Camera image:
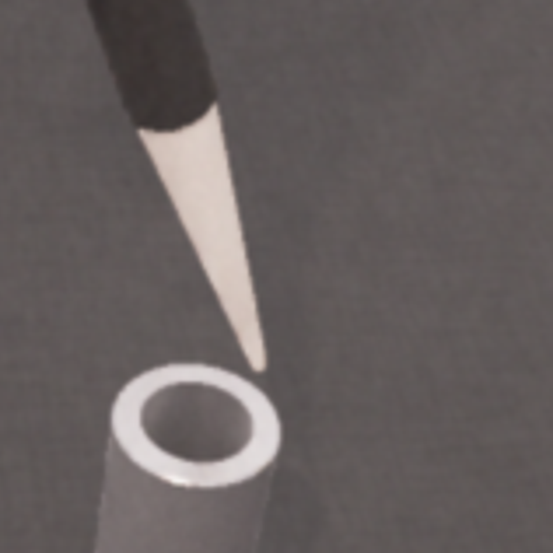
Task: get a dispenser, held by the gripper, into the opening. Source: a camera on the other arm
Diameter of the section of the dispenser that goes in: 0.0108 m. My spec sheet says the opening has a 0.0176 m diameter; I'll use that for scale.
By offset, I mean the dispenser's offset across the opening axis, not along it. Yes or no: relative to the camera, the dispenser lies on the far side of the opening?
Yes
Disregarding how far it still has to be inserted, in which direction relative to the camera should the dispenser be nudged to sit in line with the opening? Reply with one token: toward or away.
toward
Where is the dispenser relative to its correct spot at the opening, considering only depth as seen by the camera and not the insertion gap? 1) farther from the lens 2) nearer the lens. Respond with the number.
1
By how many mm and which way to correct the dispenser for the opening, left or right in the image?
7.7 mm left
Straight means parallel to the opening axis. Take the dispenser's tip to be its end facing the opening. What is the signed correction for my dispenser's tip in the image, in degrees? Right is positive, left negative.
-20°
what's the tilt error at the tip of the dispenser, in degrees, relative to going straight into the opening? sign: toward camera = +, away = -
-10°
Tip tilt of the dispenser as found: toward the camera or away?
As found, the tip is tilted 10° away from the camera.
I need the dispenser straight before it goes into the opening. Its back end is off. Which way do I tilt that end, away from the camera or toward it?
Away from the camera.
